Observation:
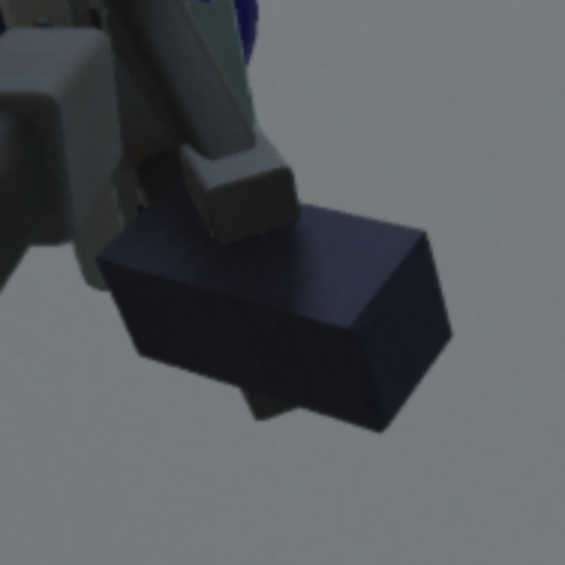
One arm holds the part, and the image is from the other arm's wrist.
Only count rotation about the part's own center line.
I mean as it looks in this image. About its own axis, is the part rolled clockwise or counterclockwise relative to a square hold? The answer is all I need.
Counterclockwise
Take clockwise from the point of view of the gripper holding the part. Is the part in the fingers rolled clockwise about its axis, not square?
Yes
